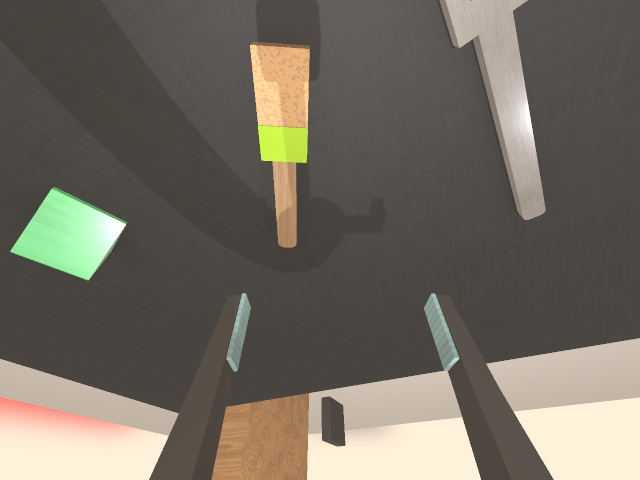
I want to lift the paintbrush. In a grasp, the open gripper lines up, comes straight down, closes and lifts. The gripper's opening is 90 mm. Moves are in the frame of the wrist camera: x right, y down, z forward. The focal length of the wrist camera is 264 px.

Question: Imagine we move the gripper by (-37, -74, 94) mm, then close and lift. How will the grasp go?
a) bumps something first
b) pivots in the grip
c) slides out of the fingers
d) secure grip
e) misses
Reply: d

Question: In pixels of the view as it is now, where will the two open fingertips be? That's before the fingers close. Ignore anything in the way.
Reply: (235, 189) and (339, 190)

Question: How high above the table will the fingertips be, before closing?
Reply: 5 mm

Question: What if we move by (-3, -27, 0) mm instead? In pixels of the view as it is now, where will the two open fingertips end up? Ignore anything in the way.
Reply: (243, 247) and (421, 248)

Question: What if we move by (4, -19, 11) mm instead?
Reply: (261, 260) and (426, 260)
